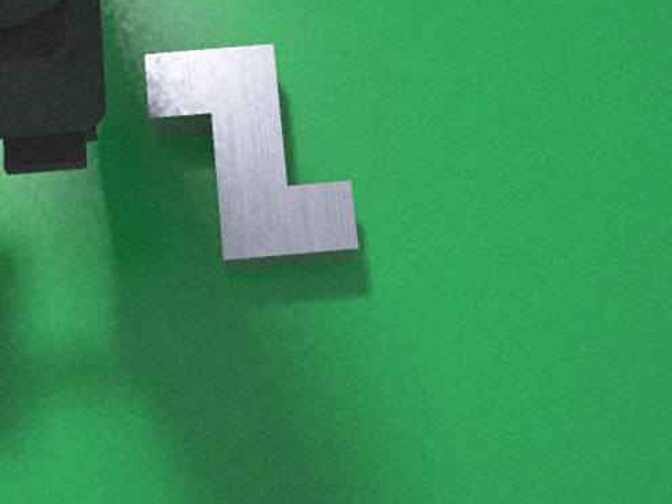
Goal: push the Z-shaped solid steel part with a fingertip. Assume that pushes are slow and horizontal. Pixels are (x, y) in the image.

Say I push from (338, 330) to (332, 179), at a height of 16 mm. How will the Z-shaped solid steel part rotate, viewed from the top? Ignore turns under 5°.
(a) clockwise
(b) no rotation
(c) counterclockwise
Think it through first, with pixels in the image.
In the image, it goes mostly up.
The center of mass is at (249, 159).
The push's line passes right of the center of mass.
Pushing up, right of the center of mass, turns it counterclockwise.
Answer: c
